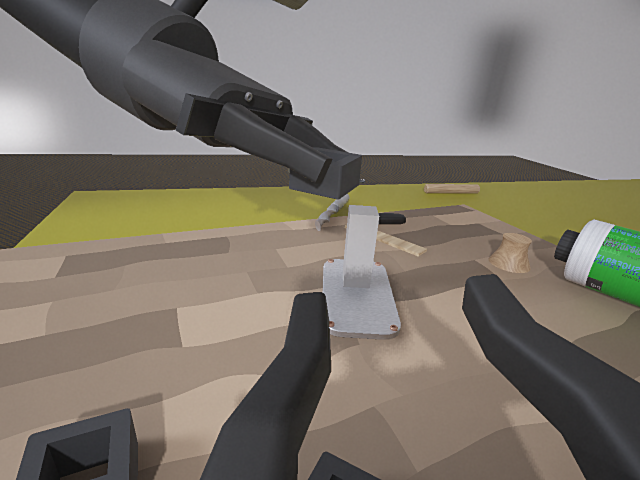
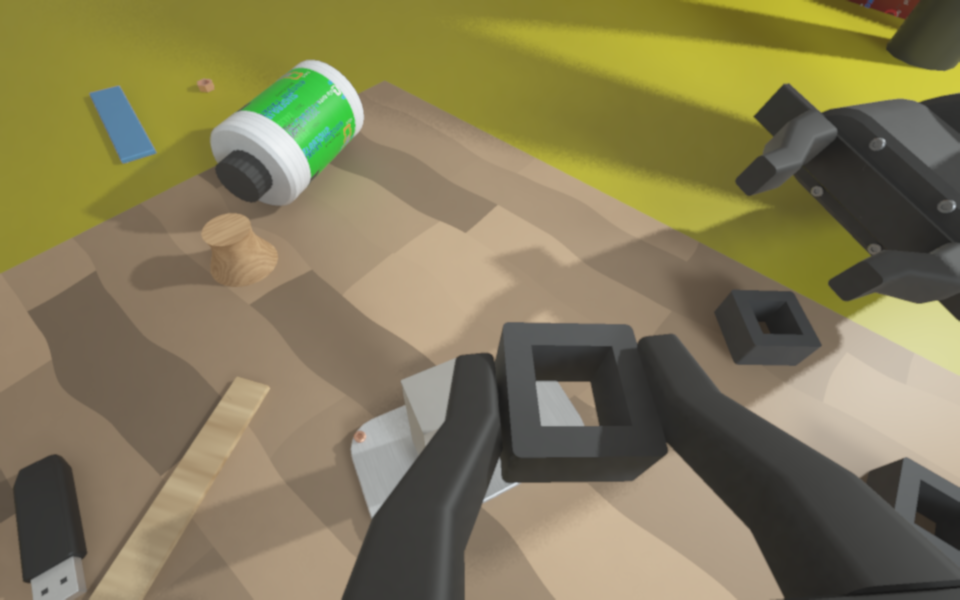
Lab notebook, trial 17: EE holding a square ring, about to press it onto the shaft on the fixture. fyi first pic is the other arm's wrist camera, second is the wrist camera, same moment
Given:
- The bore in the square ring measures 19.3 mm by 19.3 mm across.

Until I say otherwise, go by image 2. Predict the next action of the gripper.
Roll the square ring 24° anticlockwise, as seen from its upper end. Shift the square ring 33.3 mm to the left and 7.7 mm further from the camera. Then slide it straight on.
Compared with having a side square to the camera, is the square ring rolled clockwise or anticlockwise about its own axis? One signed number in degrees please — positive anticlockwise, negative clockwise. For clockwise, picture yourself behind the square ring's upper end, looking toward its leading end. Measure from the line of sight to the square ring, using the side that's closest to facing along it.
+36
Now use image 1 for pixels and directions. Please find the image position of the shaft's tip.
(363, 210)
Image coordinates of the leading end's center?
(325, 187)
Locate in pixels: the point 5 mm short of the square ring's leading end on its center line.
(325, 178)
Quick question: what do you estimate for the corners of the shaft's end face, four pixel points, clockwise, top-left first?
(348, 204), (376, 206), (379, 216), (350, 214)
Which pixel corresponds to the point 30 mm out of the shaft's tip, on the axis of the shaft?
(368, 165)
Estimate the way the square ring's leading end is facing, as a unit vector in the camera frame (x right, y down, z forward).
[-0.06, 0.89, 0.45]
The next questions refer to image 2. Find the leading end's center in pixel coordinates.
(559, 416)
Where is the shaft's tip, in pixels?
(440, 394)
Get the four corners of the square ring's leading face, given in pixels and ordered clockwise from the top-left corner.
(493, 360), (607, 361), (636, 481), (501, 483)
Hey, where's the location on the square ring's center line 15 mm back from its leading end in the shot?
(575, 390)
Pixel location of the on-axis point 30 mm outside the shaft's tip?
(439, 343)
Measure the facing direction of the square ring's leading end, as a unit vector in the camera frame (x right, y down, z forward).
[-0.08, 0.61, 0.79]
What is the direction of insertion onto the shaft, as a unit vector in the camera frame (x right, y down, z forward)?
[-0.05, 0.60, 0.80]
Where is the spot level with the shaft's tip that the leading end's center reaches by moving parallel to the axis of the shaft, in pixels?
(546, 443)
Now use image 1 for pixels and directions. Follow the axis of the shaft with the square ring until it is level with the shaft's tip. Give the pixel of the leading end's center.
(323, 219)
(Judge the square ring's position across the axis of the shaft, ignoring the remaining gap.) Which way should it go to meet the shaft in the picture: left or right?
Right
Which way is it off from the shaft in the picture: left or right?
Left
